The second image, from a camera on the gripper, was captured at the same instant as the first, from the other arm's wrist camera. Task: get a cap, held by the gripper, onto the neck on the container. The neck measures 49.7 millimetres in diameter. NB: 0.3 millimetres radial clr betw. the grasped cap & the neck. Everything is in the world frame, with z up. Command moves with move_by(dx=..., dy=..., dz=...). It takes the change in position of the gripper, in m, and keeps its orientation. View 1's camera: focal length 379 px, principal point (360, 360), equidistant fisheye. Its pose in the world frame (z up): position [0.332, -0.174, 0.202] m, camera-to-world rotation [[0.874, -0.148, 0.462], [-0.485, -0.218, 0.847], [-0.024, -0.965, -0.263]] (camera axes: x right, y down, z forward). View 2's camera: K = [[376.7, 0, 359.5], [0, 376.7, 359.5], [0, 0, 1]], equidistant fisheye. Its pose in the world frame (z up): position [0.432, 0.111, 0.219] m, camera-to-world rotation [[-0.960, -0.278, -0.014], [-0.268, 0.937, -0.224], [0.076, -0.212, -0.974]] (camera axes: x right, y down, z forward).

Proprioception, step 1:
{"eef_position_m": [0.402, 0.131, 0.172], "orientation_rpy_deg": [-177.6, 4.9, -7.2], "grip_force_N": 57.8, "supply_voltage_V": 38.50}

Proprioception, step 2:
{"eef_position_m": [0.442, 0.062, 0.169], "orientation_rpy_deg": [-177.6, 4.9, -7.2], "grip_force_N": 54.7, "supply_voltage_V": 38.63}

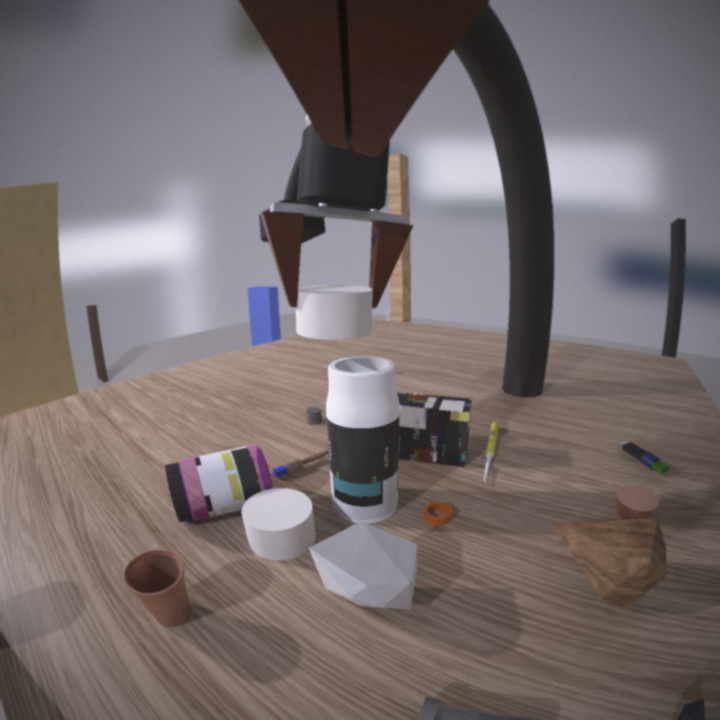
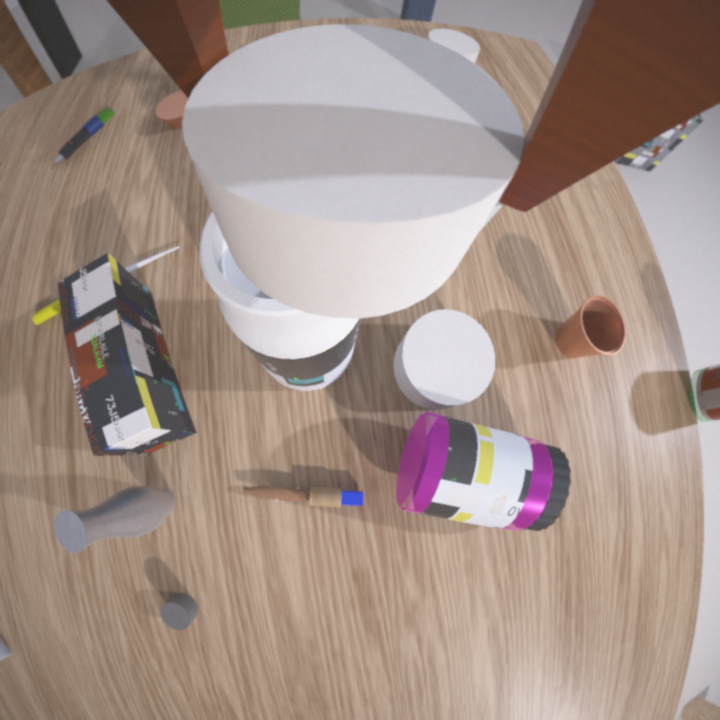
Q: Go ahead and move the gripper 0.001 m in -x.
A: move_by(dx=-0.001, dy=0.000, dz=0.000)
